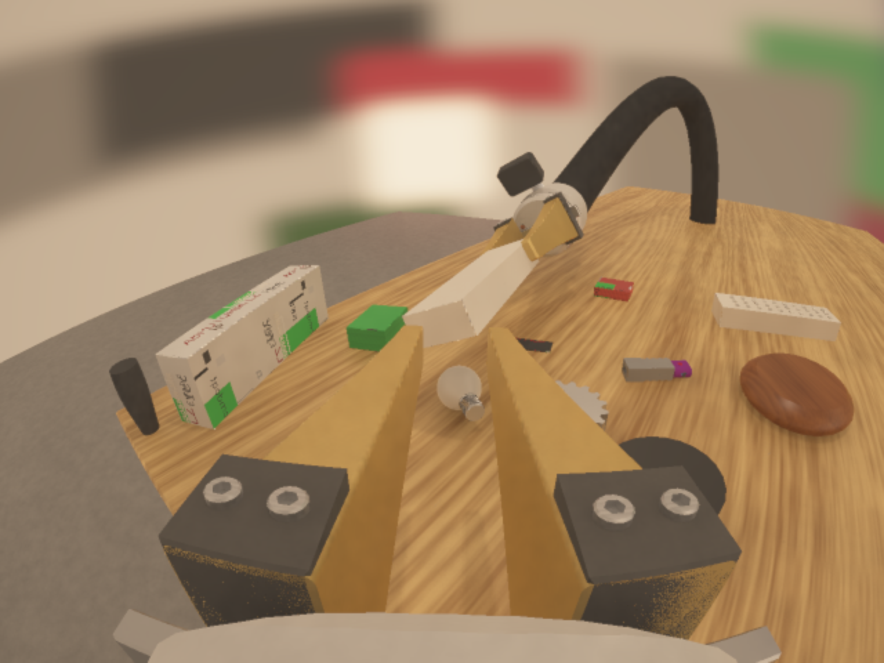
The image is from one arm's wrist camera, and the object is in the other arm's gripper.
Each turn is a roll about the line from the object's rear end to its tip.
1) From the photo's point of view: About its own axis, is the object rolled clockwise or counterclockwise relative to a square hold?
Clockwise
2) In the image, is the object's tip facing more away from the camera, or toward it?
Toward
